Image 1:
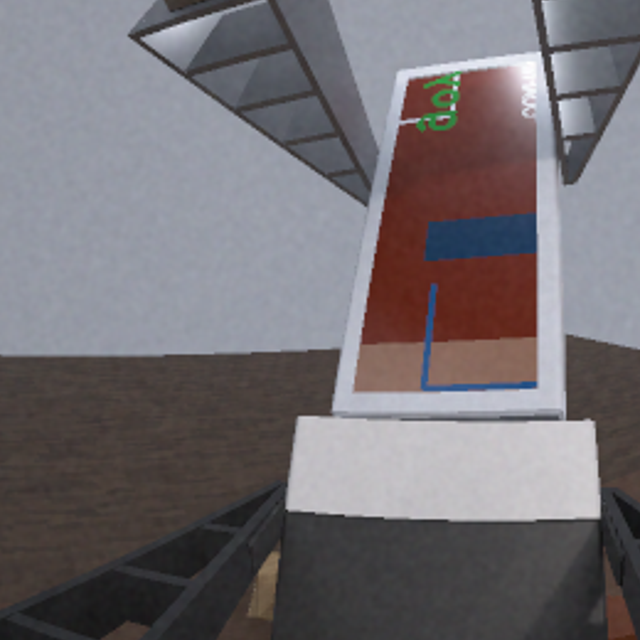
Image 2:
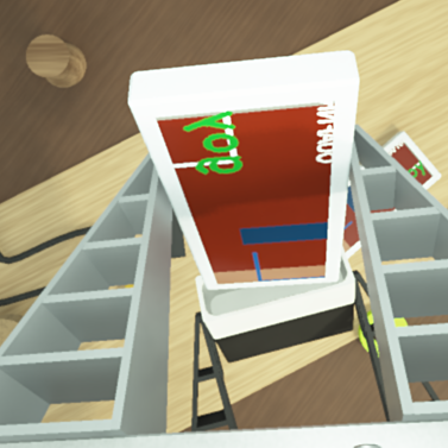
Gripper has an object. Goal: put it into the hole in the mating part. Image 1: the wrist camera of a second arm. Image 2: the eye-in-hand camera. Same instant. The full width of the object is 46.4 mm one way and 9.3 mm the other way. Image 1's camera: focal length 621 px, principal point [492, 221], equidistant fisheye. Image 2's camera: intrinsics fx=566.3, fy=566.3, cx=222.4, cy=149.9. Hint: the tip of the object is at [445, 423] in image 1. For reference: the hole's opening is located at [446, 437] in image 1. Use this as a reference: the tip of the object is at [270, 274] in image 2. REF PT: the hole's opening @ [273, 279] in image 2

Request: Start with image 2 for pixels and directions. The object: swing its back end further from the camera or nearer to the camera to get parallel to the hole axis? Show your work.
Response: If it were straight, the object would be seen about 24° from end-on
It's seen about 22° from end-on
Its back end leans 24 - 22 = 2° nearer to the camera, so its tip points further from the camera
So: further
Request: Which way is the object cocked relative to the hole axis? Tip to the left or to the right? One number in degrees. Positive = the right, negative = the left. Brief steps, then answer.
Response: Tip at [270, 274]
50 mm back along its center line: [260, 206]
If it were straight, that would be at [252, 201]
The difference has a component of 6.7 px to the right
At about 3.53 px/mm, that's 6.7 / 3.53 = 1.9 mm
Its back end leans asin(1.9 / 50) = 2° that way, so its tip points to the left
So: -2
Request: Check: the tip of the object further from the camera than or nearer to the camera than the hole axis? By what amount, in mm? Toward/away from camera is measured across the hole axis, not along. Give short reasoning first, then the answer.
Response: Image 2: tip at [270, 274], hole at [273, 279]
Image 1: tip at [445, 423], hole at [446, 437]
Let g be the gap along the axis, d the offset away from image 2's camera, and s the offset to the right in image 2
s ≈ -0.3 mm
In image 2 it looks 2.1 mm out along the axis: 0.41 g + 0.91 d = 2.1
In image 1 it looks 2.7 mm out along the axis: 0.94 g - 0.33 d + 0.03 s = 2.7
Solving: g = 3.2 mm, d = 0.9 mm
So: 0.9 mm further
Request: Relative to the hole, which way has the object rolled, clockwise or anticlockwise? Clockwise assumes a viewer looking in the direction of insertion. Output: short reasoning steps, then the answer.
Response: Across its tip, its midline runs from [208, 278] to [334, 269]
Matched to the hole, that would run from [209, 289] to [331, 258]
So it's rolled about 11° clockwise
So: clockwise
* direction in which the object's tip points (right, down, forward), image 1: [-0.04, 0.80, -0.60]
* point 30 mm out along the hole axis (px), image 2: [263, 241]
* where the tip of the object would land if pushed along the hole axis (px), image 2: [271, 277]
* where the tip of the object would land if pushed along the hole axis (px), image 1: [445, 439]
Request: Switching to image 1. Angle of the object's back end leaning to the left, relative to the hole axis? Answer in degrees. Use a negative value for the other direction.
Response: -2
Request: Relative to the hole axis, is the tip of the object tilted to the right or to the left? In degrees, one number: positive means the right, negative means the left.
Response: -2
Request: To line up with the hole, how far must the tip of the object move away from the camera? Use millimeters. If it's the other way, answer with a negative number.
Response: -0.9
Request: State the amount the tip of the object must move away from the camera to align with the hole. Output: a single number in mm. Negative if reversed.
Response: -0.9
